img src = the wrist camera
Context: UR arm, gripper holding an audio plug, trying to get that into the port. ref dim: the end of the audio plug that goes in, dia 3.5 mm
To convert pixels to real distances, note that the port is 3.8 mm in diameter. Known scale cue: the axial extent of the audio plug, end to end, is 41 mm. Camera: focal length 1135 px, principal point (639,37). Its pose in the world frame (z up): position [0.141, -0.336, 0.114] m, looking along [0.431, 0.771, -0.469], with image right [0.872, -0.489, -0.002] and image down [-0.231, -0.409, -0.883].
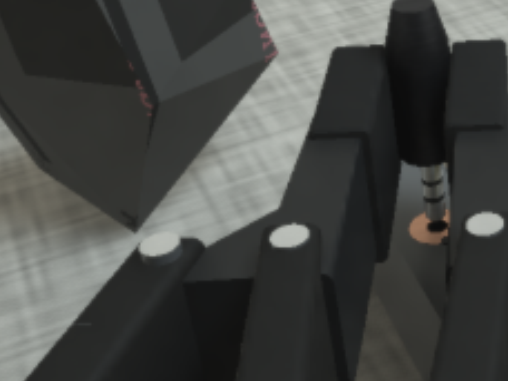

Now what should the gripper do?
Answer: It's lined up and straight, so push it straight in.

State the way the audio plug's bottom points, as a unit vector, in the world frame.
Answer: [0.01, 0.00, -1.00]

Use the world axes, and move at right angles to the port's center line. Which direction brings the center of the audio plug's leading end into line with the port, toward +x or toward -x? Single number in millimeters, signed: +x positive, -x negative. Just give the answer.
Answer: 0.0

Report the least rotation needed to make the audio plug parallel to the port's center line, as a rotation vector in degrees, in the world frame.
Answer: [0, 0, 0]

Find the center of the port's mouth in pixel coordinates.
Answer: (437,226)

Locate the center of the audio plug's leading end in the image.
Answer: (436,217)

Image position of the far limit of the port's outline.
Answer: (436,219)

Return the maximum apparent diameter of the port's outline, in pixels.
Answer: 22 px

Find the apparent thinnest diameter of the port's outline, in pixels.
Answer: 13 px

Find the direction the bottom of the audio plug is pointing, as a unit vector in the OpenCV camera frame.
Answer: [0.00, 0.88, 0.48]

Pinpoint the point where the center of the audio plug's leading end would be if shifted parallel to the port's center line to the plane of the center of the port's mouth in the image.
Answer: (437,226)

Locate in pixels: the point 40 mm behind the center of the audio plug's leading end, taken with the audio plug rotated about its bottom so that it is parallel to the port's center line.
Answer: (414,10)

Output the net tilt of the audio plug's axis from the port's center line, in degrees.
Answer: 0°

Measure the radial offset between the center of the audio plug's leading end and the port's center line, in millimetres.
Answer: 0.0 mm
